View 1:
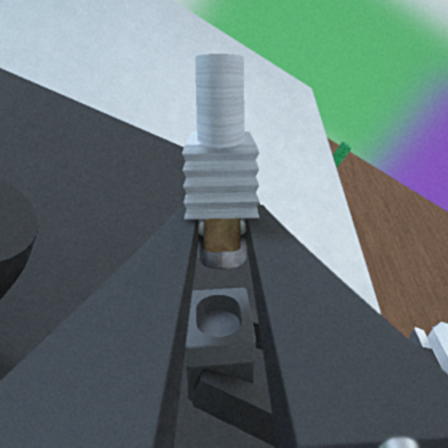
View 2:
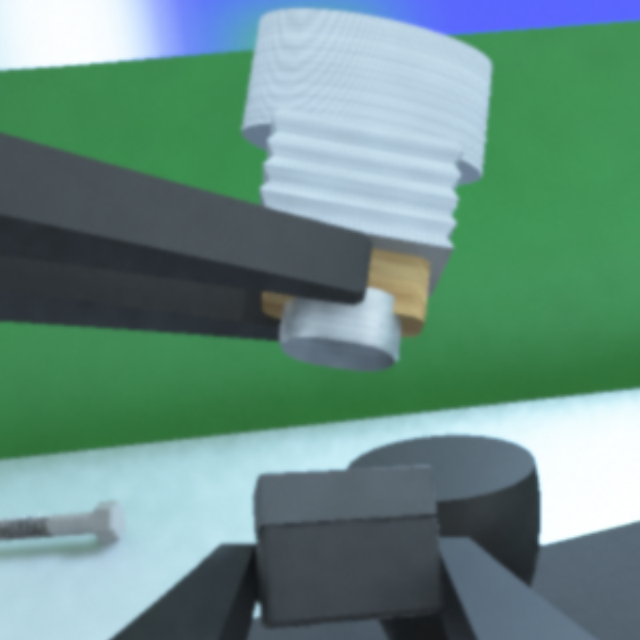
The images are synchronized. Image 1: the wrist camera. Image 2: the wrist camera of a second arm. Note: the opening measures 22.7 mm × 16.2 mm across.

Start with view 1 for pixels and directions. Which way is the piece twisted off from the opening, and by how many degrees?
Clockwise, 3°
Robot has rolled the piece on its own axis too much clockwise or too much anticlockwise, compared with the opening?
clockwise
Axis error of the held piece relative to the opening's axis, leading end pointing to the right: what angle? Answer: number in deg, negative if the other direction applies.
0
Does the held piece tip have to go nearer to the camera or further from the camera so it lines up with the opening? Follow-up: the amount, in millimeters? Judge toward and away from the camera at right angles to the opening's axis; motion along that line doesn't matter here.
1.7 mm nearer
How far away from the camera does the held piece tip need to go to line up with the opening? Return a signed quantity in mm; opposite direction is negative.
-1.7
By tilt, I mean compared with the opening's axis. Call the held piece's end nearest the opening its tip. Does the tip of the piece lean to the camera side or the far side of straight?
It leans to the camera side, by 11°.
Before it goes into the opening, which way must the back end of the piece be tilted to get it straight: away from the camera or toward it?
The back end must be tilted 11° toward the camera.
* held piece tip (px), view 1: (222, 256)
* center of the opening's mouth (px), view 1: (218, 314)
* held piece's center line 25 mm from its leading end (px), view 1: (221, 186)
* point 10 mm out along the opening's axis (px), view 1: (218, 291)
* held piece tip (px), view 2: (338, 354)
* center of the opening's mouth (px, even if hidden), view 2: (338, 481)
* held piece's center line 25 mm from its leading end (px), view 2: (353, 231)
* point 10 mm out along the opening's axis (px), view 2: (334, 427)
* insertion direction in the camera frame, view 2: [0.09, 0.98, -0.18]
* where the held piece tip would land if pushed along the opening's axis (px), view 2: (348, 479)
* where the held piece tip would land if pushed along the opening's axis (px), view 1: (222, 311)
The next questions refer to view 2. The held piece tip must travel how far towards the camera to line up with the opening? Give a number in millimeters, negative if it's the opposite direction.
-1.4
